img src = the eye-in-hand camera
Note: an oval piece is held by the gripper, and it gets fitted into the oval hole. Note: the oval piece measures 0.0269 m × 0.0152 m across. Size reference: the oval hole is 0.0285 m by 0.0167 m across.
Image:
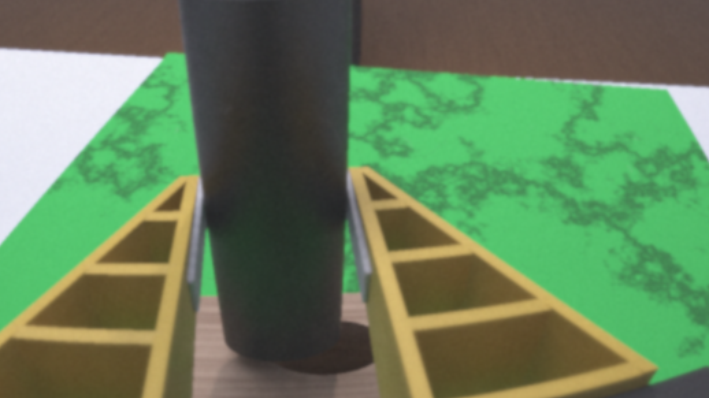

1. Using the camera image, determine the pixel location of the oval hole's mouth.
(326,346)
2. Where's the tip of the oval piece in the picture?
(282,338)
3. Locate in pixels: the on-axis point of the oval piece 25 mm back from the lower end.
(278,264)
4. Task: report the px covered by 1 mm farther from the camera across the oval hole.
3.3
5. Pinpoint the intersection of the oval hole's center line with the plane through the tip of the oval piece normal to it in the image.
(326,337)
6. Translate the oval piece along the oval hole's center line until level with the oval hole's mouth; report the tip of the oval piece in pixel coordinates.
(283,347)
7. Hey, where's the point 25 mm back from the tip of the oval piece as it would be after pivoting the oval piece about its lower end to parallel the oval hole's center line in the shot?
(278,264)
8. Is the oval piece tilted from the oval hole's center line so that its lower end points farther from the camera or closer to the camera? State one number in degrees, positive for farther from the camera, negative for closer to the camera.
0
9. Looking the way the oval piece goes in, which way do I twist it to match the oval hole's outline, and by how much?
Clockwise, 3°
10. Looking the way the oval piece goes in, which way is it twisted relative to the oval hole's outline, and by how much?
Counterclockwise, 3°
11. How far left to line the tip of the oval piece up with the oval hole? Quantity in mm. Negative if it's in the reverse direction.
-10.2
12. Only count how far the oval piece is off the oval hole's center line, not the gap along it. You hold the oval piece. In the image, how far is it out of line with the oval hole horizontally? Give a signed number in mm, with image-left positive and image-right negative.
+10.2 mm
